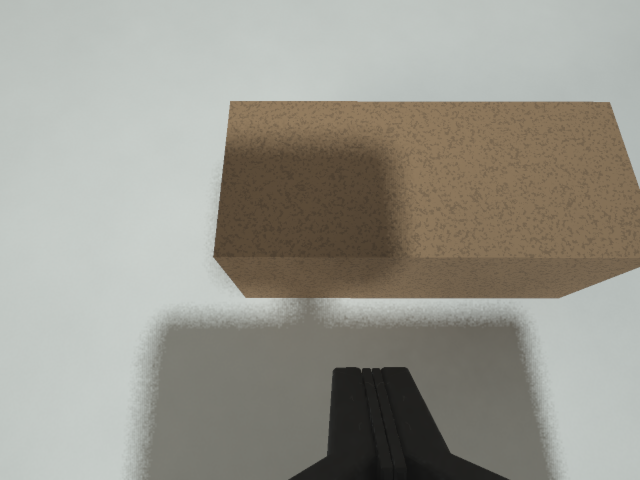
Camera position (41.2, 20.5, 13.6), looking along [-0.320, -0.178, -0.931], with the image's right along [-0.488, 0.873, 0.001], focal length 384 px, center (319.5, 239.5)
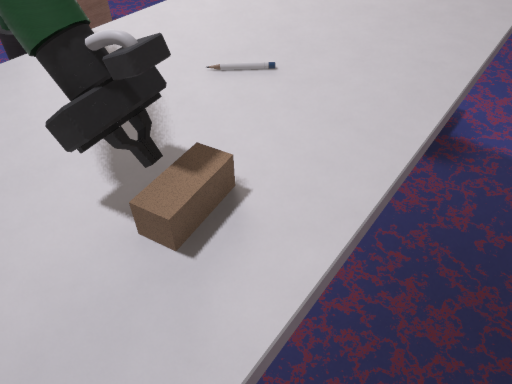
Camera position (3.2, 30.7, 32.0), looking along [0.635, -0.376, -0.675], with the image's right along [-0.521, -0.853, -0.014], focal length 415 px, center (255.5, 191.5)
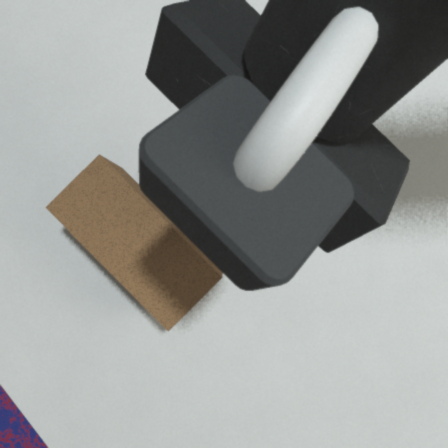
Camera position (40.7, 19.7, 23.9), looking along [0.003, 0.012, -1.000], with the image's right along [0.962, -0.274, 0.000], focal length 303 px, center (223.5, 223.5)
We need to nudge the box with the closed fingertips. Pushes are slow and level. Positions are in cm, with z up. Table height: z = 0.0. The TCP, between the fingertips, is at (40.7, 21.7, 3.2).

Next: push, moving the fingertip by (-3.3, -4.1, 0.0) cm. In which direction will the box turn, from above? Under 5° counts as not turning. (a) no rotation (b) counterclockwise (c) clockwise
c

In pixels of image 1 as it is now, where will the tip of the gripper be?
(296, 221)

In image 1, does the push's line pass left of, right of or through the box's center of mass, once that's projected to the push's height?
Left of it
